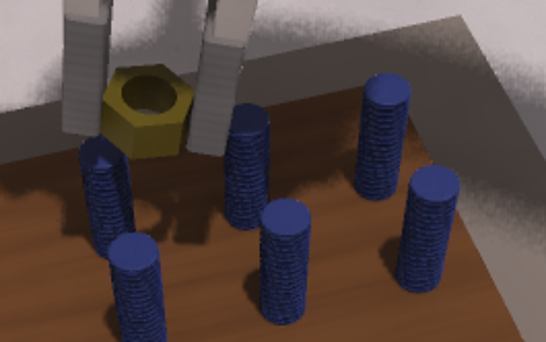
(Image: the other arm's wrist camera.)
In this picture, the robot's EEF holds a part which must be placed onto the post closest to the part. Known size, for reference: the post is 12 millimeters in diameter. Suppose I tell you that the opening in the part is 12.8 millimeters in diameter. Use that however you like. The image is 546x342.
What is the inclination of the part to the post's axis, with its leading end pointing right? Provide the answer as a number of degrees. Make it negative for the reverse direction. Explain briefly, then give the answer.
Leading end at [145, 128]
10 mm back along its center line: [149, 95]
If it were straight, that would be at [141, 94]
The difference has a component of 7.0 px right
At about 4.38 px/mm, that's 7.0 / 4.38 = 1.6 mm
Its top leans asin(1.6 / 10) = 9° that way, so its leading end points left
=> -9
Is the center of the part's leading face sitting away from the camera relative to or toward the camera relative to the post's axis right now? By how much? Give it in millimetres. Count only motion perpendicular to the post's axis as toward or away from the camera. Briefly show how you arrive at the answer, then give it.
Leading end at [145, 128], post at [102, 150]
Gap along the axis ≈ 7.6 mm
Pushed straight on, it lands at [147, 152]
Its miss has a component of 8.0 px toward the camera
Scale that way ≈ 2.95 px/mm
Offset = 8.0 / 2.95 = 2.7 mm
=> toward, 2.7 mm
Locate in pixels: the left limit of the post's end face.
[78, 152]
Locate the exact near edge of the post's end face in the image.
[103, 167]
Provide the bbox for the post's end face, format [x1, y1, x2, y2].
[78, 133, 125, 167]
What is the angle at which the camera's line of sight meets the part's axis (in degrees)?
47 deg
